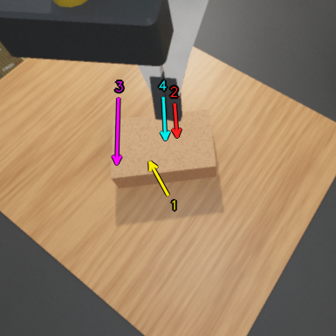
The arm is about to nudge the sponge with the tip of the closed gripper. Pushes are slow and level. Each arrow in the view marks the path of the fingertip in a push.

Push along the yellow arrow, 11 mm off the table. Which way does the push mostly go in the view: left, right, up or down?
up

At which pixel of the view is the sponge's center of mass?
(164, 148)

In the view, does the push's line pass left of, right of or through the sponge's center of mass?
Left of it

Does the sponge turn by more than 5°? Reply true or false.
true
